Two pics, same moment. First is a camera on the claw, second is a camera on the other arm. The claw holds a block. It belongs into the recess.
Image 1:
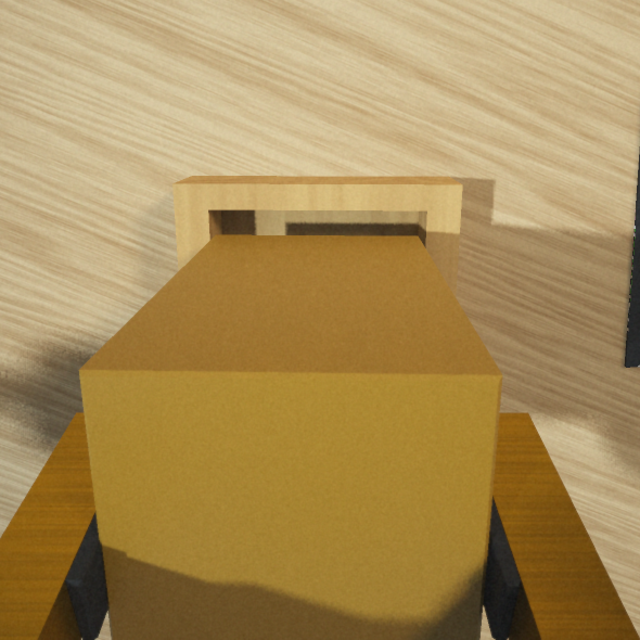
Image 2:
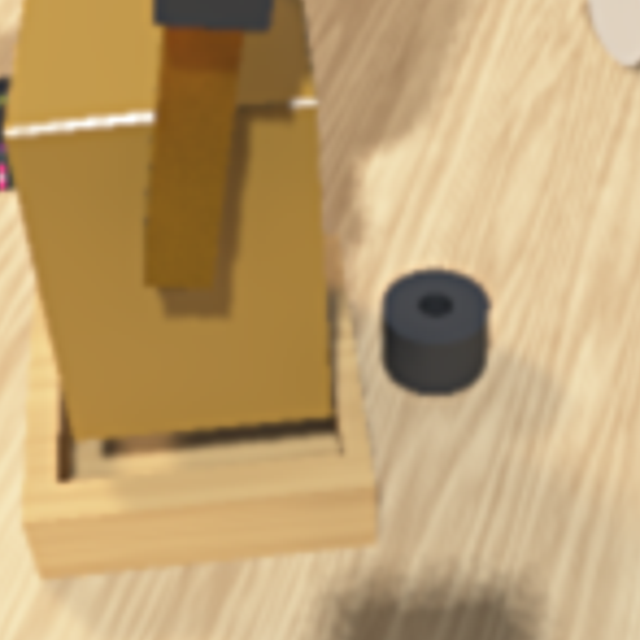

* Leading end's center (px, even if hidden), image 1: (316, 329)
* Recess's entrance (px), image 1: (317, 313)
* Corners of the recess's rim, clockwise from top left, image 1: (208, 209), (427, 210), (418, 409), (218, 406)
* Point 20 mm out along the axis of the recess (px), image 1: (313, 342)
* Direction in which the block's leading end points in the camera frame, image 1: [0.03, -0.24, 0.97]
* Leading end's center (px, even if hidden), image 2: (198, 339)
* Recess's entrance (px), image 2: (194, 364)
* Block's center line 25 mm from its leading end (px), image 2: (186, 249)
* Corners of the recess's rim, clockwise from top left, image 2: (64, 287), (318, 261), (343, 454), (56, 483)
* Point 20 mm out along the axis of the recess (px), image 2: (184, 296)
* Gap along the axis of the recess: 7.1 mm
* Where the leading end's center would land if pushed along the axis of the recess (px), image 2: (202, 363)
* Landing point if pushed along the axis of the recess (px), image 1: (318, 319)
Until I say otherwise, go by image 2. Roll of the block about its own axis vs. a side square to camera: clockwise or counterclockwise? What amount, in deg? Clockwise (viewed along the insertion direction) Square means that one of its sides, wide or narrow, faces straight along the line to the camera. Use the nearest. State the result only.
Clockwise, 3.8°
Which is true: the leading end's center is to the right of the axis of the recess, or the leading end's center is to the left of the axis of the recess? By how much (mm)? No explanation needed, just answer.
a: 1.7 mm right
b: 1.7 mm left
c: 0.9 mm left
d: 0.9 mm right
a
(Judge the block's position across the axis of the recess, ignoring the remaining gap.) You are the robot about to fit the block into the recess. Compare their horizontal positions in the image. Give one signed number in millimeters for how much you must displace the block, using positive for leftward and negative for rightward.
+1.7 mm
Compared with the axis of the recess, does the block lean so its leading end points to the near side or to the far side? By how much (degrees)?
Near side, 0.1°
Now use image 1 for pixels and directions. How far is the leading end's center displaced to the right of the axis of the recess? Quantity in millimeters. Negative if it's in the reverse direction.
0.3
